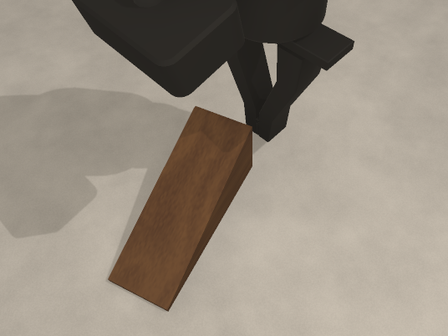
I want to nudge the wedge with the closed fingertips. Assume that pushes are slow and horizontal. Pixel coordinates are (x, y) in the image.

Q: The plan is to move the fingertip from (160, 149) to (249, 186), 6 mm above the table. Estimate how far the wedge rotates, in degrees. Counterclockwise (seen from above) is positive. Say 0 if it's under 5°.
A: -56
